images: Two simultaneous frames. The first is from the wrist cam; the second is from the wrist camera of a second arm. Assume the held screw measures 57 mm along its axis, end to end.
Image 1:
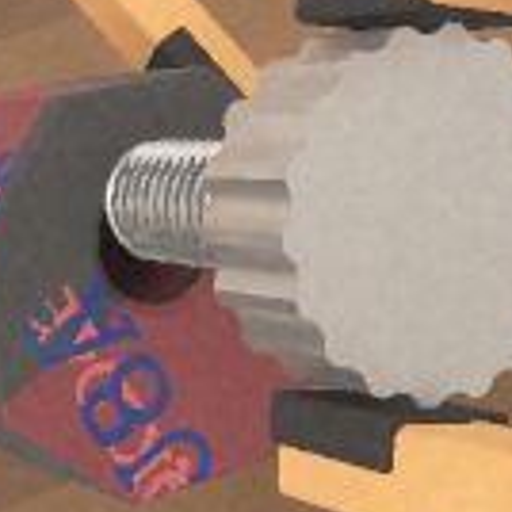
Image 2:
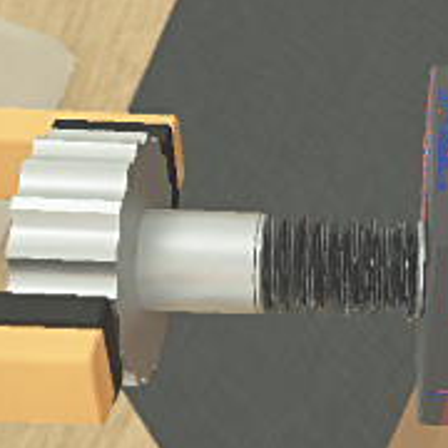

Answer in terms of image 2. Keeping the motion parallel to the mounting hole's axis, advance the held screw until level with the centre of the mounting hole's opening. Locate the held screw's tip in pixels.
(425, 270)
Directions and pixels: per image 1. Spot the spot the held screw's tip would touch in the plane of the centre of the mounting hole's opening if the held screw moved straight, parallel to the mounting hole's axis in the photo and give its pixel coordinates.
(154, 199)
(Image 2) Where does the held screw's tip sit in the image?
(424, 270)
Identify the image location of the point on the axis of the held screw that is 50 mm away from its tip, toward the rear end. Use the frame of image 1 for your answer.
(398, 213)
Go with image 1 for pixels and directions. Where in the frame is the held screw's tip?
(155, 199)
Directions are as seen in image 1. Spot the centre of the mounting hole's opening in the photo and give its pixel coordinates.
(161, 241)
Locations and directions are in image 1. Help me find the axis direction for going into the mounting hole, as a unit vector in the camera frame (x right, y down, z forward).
[-0.45, -0.06, 0.89]
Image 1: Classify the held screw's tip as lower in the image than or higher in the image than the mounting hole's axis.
higher
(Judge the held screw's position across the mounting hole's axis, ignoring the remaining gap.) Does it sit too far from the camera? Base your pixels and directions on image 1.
No.
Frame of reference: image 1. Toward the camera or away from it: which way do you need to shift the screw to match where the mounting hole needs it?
Away
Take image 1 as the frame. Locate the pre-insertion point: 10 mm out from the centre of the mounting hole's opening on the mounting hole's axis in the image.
(201, 245)
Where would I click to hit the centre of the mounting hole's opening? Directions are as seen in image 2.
(424, 255)
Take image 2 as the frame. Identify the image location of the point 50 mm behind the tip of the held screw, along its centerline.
(97, 257)
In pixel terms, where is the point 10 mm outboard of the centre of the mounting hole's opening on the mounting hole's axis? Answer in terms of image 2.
(362, 253)
